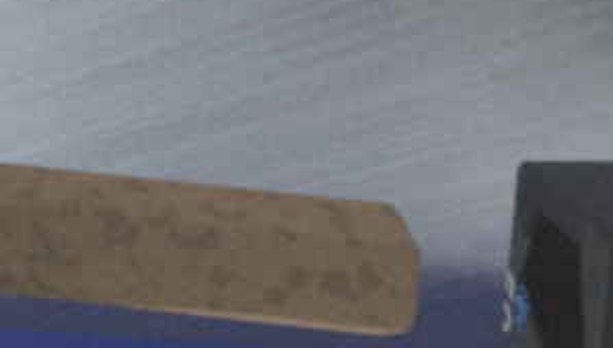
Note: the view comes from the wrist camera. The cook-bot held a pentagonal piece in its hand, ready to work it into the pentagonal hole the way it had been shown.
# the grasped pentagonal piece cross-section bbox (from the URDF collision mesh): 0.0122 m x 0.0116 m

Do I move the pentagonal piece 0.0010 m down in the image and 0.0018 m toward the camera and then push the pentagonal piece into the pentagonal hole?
No. Swing the pentagonal piece's tail end 6° down in the image and 2° toward the camera, pivoting on its tip. Twist it 5° counterclockwise, as seen from its tail end. Then make that move, and push it straight in.

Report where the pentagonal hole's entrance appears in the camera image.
[549, 287]

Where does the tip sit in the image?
[402, 275]

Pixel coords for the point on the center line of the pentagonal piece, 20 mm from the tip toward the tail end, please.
[182, 251]

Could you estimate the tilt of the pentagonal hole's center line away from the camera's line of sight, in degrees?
65

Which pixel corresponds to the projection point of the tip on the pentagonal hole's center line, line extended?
[411, 287]

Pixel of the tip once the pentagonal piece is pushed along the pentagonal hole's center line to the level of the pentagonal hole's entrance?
[539, 275]

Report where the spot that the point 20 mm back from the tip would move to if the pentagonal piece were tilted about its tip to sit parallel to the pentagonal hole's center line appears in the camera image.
[184, 275]
